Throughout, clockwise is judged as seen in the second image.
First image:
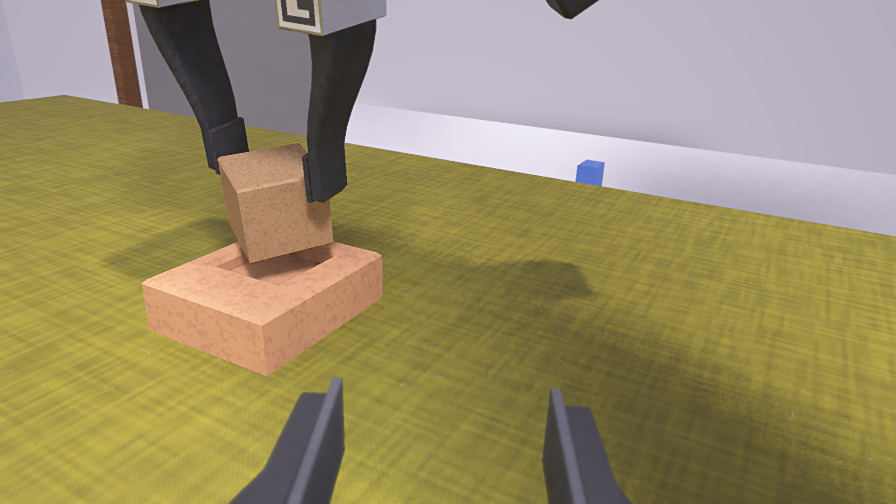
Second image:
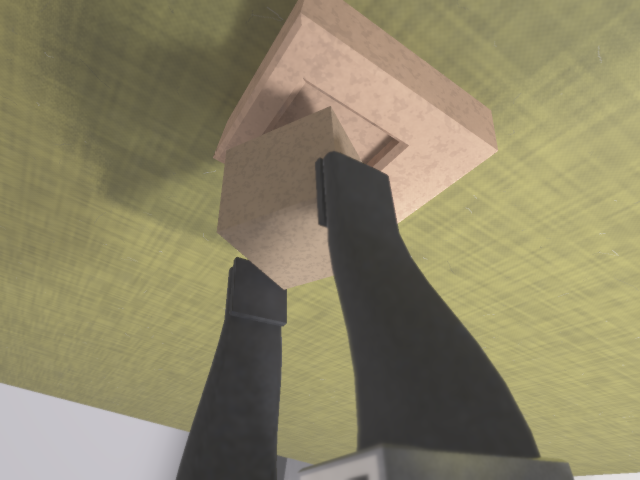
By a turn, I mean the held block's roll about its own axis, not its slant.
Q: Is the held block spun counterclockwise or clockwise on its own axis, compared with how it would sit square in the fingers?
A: clockwise

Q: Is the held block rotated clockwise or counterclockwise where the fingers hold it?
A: clockwise
